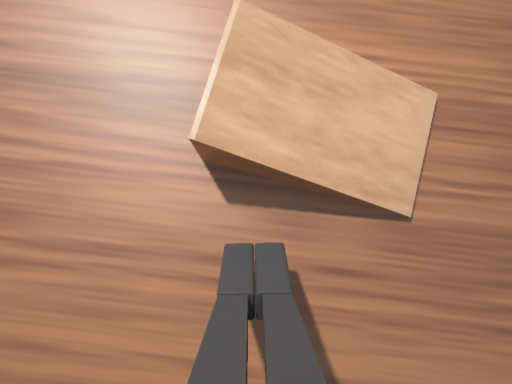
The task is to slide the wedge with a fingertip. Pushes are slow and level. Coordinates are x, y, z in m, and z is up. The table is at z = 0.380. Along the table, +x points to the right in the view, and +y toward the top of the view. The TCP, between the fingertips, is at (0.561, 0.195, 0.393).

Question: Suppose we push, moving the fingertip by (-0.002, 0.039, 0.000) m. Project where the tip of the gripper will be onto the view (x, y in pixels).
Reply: (249, 148)

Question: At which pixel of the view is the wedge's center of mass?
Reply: (295, 111)

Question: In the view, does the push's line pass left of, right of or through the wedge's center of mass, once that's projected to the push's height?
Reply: Left of it

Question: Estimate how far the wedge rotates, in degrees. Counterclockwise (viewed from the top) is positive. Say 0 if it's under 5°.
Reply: -8

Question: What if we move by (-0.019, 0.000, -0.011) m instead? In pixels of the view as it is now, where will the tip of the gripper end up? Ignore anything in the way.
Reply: (204, 253)

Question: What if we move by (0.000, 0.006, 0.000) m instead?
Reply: (254, 237)

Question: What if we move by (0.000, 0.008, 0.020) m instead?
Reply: (254, 229)
